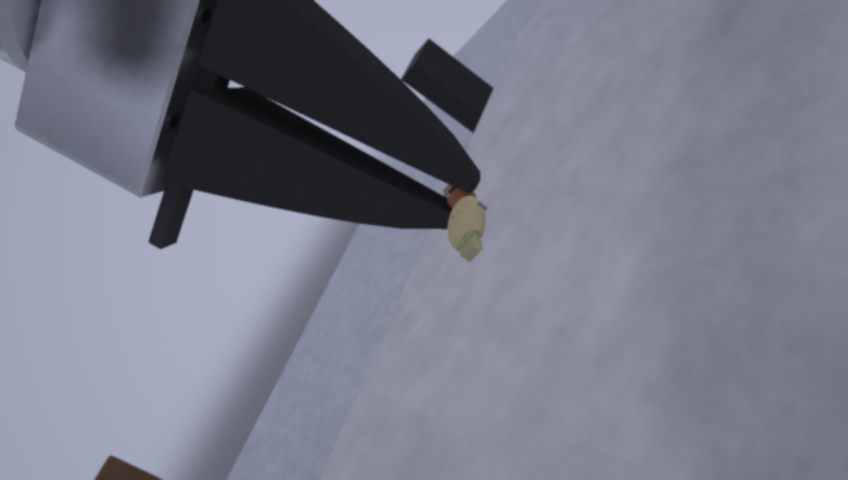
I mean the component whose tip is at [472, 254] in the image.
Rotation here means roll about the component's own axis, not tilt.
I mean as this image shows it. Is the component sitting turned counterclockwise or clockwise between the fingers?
Clockwise

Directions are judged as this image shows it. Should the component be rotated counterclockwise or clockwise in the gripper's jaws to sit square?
Counterclockwise

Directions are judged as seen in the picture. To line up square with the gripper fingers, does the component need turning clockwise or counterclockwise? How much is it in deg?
Counterclockwise, 16°
